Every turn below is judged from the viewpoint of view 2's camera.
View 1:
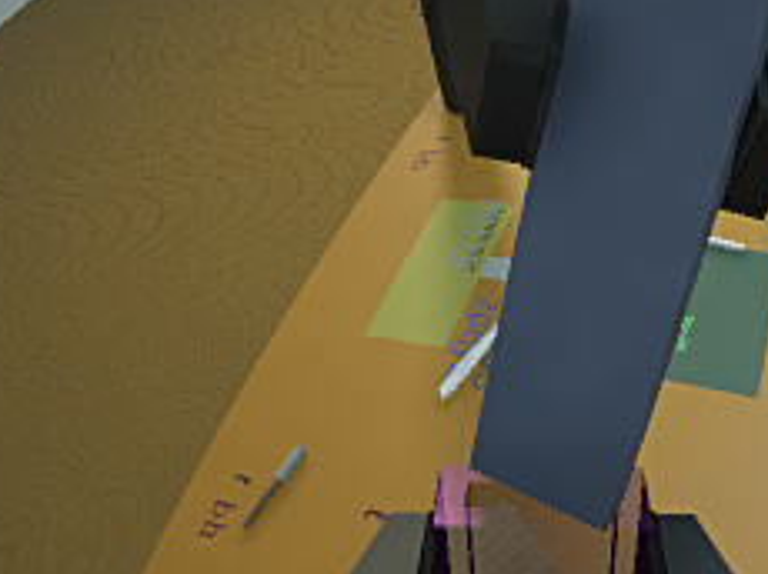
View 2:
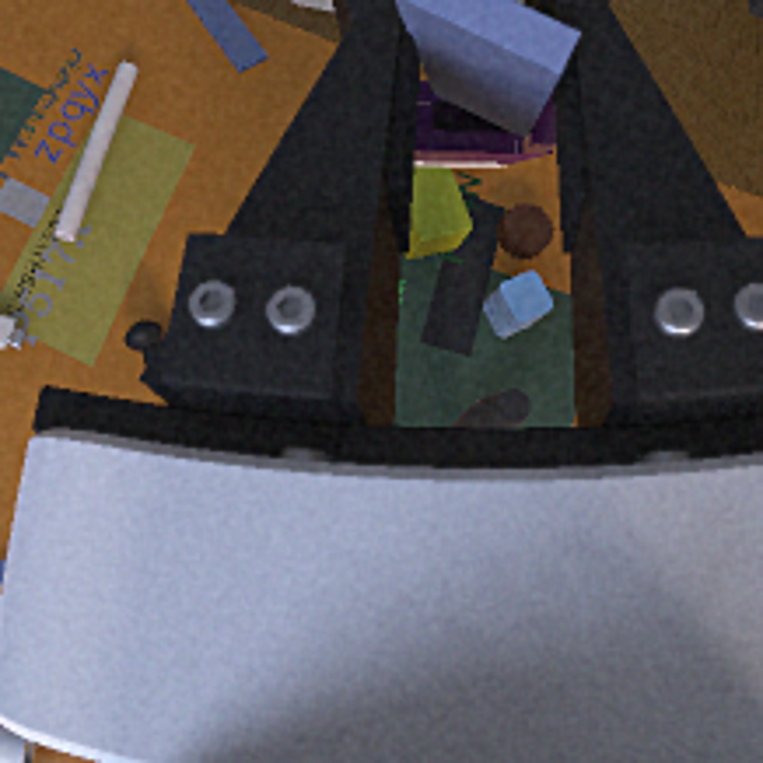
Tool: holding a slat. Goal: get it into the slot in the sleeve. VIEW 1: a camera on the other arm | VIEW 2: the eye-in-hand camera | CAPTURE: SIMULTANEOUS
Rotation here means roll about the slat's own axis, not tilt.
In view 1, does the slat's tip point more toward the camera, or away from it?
Away
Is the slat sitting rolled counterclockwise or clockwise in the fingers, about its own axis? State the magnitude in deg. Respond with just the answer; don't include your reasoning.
Clockwise, 26°
